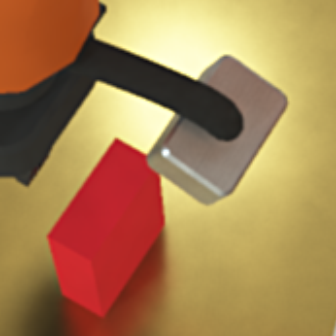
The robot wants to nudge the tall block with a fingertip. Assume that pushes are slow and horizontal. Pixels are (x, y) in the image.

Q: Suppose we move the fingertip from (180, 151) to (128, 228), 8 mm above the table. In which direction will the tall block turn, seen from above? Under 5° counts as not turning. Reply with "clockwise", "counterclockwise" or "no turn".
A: no turn
